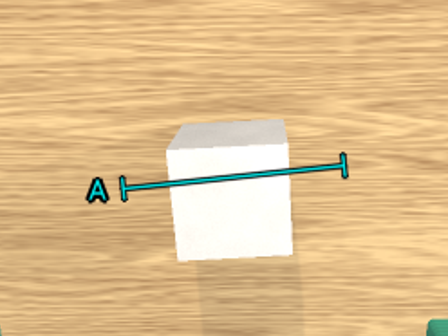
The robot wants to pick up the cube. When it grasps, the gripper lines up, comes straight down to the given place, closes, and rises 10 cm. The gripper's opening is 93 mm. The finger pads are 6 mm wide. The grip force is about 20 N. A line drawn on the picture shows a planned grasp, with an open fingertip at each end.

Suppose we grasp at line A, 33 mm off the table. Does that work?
Yes
